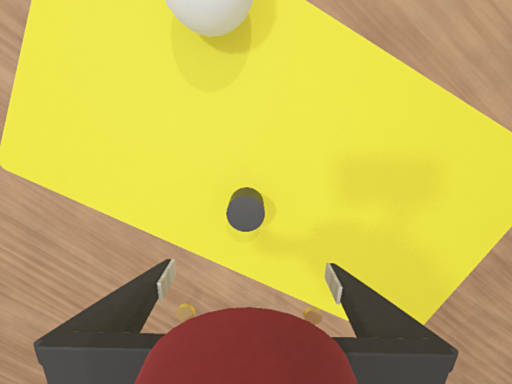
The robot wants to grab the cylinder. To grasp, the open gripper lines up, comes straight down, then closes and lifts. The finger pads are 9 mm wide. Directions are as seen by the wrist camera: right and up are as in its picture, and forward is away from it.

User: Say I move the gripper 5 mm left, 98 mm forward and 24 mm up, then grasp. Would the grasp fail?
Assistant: No.

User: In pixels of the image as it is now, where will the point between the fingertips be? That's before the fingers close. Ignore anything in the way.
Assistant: (247, 207)

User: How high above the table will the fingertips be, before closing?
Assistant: 13 mm

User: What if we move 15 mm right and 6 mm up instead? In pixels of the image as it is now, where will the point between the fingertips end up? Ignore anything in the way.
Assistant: (279, 256)

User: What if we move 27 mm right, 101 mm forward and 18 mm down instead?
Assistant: (281, 252)

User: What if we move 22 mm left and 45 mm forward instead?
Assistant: (220, 247)

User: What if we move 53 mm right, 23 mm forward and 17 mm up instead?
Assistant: (338, 227)
